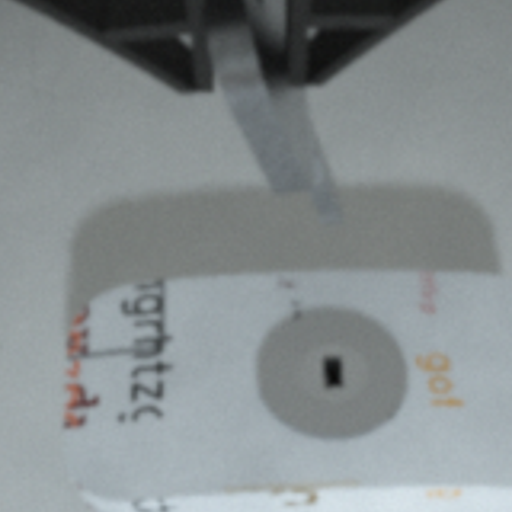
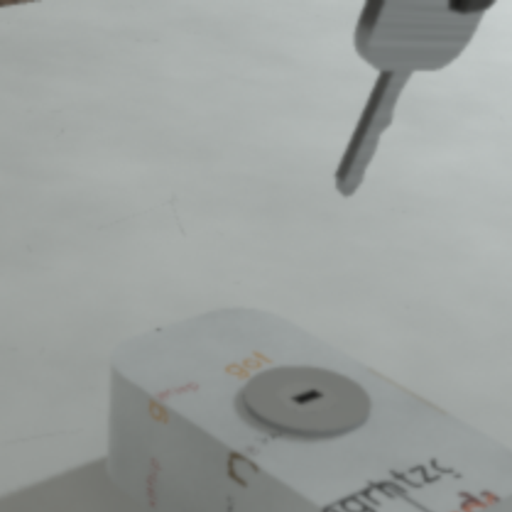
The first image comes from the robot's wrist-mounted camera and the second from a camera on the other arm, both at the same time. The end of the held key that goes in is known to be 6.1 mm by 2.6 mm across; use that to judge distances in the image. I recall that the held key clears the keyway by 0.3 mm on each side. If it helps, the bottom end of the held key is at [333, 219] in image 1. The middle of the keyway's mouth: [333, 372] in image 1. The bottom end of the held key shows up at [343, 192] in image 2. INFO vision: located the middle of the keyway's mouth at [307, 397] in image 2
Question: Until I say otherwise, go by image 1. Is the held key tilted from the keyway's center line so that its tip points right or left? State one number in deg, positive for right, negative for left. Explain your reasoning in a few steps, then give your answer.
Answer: Tip at [333, 219]
30 mm back along its center line: [281, 90]
If it were straight, that would be at [347, 57]
The difference has a component of 62.0 px left
At about 9.63 px/mm, that's 62.0 / 9.63 = 6.4 mm
Its rear end leans asin(6.4 / 30) = 12° that way, so its tip points right
Answer: 12
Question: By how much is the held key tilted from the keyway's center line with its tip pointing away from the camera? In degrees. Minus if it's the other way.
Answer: 11
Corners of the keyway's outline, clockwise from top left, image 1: [322, 356], [341, 356], [343, 387], [324, 388]
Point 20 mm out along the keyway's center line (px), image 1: [338, 308]
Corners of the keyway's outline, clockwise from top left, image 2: [289, 398], [313, 389], [324, 395], [300, 405]
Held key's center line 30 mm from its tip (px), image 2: [415, 32]
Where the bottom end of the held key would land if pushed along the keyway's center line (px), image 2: [314, 400]
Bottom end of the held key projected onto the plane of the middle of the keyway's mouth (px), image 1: [322, 373]
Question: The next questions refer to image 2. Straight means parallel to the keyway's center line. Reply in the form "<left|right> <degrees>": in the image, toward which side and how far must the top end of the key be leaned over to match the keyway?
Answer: left 16
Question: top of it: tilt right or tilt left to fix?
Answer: left
